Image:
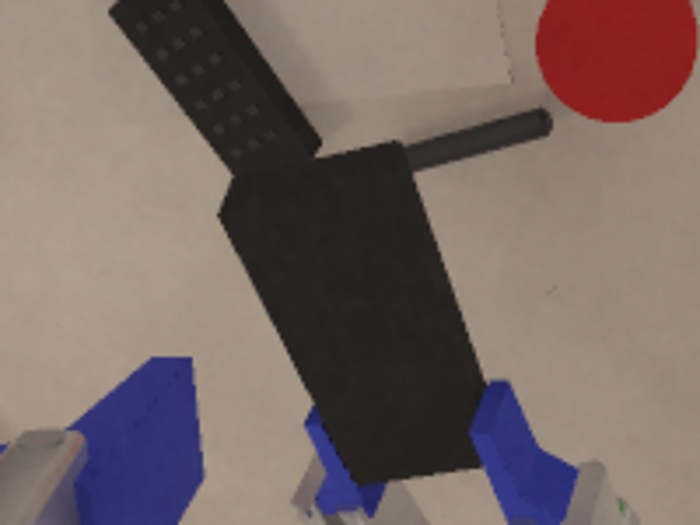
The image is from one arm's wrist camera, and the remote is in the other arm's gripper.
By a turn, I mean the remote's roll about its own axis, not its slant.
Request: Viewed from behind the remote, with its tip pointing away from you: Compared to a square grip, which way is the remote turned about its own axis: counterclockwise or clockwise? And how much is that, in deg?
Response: clockwise, 15°
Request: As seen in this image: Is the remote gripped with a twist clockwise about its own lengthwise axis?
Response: no
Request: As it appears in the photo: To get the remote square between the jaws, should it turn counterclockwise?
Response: no
